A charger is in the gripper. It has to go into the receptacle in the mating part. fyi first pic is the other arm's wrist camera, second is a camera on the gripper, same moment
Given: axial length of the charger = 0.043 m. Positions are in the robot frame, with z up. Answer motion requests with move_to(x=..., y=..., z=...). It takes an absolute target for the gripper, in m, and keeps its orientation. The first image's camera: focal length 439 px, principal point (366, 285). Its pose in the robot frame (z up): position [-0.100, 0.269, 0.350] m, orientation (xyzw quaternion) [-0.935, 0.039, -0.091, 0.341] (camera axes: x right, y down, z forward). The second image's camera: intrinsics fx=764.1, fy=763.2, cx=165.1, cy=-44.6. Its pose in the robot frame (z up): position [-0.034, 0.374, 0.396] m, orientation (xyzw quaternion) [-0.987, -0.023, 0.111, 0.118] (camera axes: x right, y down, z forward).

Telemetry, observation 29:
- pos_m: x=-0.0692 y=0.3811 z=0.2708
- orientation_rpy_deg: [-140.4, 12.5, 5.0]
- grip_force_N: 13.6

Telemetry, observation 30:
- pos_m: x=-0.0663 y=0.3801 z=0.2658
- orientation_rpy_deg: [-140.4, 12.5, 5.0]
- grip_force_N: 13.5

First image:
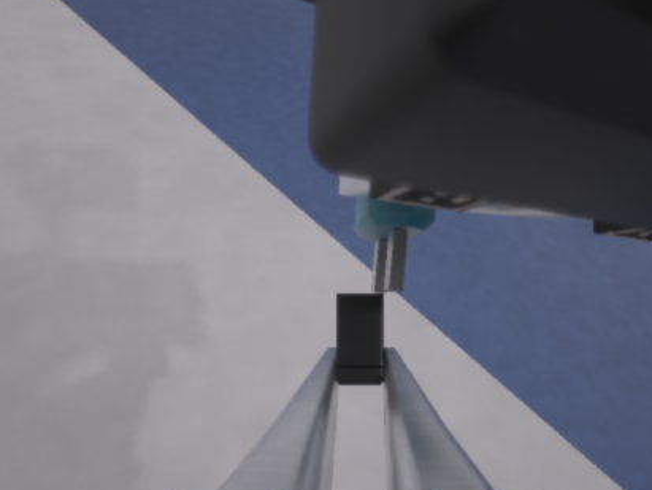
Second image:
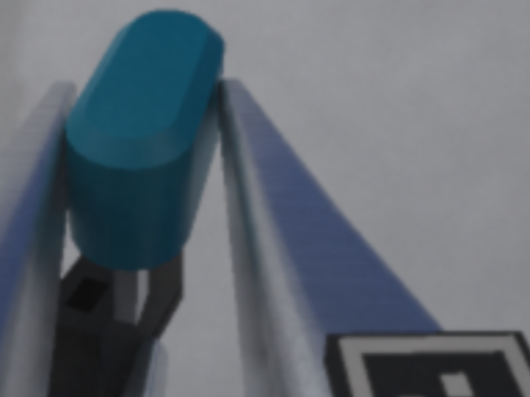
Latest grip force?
13.5 N
